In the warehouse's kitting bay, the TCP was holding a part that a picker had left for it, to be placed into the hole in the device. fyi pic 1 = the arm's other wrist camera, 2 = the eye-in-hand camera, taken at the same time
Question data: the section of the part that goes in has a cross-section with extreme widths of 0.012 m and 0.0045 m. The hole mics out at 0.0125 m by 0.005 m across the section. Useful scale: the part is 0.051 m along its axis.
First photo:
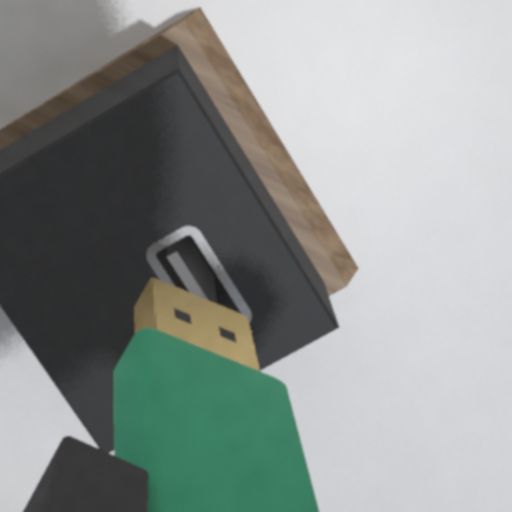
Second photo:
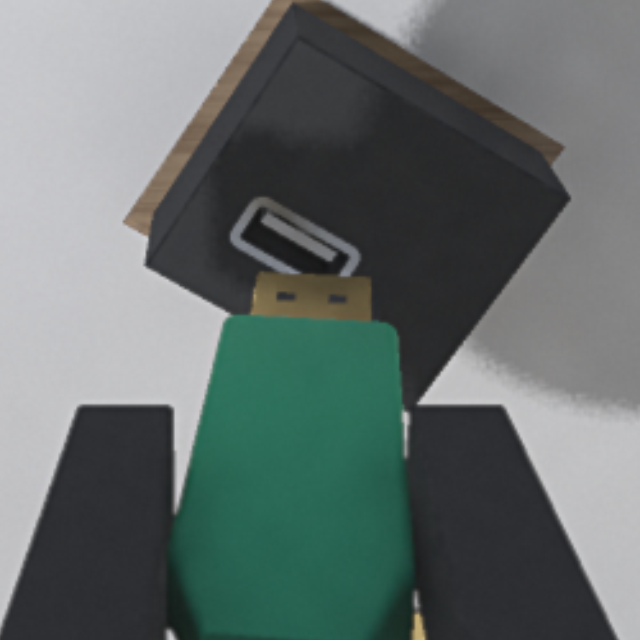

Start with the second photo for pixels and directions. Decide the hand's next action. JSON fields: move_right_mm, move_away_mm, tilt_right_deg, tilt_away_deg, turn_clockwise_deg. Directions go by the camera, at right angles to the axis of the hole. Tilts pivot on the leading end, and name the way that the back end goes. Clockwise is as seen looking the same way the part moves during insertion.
{"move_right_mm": -1.5, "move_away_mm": -0.6, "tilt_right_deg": 5, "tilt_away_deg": 5, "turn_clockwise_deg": 32}
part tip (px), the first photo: x=191, y=312
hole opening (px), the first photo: x=199, y=285
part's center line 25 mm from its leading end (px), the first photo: x=213, y=470
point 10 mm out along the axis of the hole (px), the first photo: x=201, y=324
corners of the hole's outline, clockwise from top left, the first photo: x=153, y=253, x=190, y=233, x=244, y=317, x=208, y=337
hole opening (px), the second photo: x=295, y=247
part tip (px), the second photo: x=313, y=293
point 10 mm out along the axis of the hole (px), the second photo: x=299, y=293
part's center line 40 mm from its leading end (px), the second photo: x=292, y=548
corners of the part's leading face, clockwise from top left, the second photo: x=258, y=270, x=370, y=276, x=369, y=315, x=258, y=309
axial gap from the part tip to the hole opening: 9.3 mm
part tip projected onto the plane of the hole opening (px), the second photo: x=308, y=250
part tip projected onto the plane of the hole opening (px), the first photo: x=189, y=276
